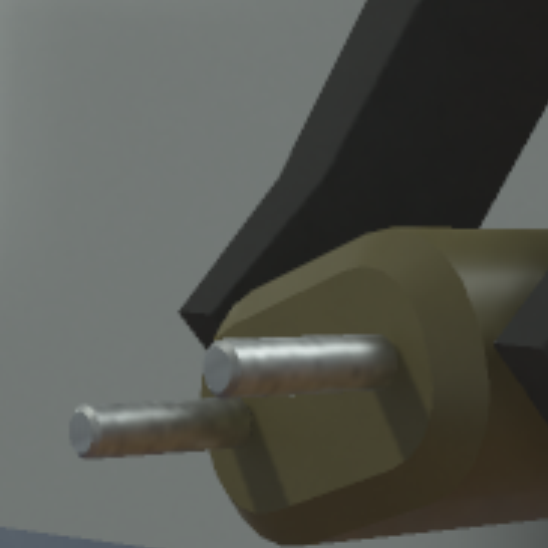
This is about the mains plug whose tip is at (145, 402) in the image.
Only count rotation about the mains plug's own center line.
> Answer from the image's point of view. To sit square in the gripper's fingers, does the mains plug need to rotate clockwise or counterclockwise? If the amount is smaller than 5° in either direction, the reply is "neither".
Clockwise
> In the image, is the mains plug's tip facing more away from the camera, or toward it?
Toward
